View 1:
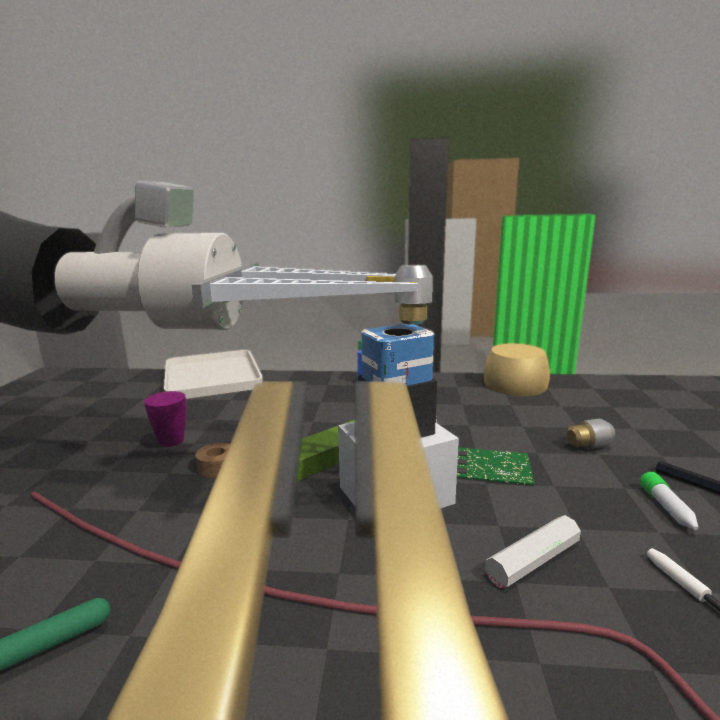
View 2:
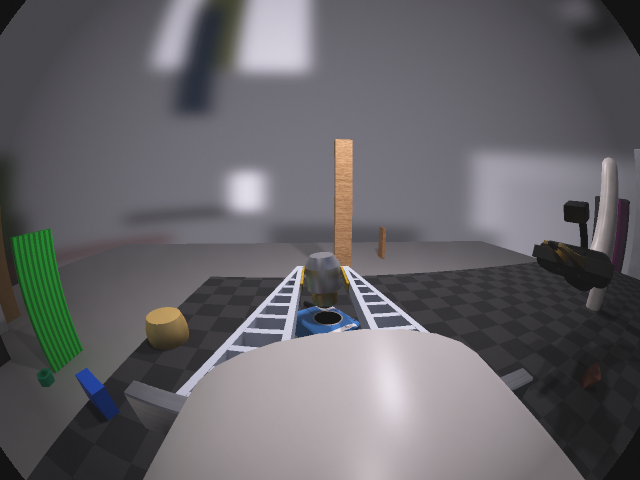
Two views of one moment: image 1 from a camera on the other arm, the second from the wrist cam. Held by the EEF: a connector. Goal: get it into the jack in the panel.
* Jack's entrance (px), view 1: (398, 332)
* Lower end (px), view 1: (412, 322)
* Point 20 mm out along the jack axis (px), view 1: (398, 302)
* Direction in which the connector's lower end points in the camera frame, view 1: [0.02, 0.98, 0.22]
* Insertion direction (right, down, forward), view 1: [0.02, 0.95, 0.31]
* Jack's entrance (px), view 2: (327, 317)
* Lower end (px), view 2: (325, 304)
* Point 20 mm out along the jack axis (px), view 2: (328, 291)
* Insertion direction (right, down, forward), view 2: [0.00, 0.98, 0.18]
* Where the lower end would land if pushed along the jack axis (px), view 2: (325, 311)
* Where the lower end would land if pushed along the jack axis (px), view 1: (412, 331)
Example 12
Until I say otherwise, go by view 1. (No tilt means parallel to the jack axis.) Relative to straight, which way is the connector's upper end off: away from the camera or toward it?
Its upper end is off away from the camera.
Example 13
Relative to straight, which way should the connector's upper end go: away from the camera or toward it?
Its upper end should go toward the camera.
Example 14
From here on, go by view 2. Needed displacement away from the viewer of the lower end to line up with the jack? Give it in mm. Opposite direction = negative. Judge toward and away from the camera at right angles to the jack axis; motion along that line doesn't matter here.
-9
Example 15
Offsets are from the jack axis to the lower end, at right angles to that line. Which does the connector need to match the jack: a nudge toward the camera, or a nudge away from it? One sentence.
It needs a nudge toward the camera.
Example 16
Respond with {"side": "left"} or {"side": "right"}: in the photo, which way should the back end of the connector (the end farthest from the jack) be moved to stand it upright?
{"side": "right"}
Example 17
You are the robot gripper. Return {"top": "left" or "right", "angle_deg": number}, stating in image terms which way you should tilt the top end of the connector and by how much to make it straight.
{"top": "right", "angle_deg": 5}
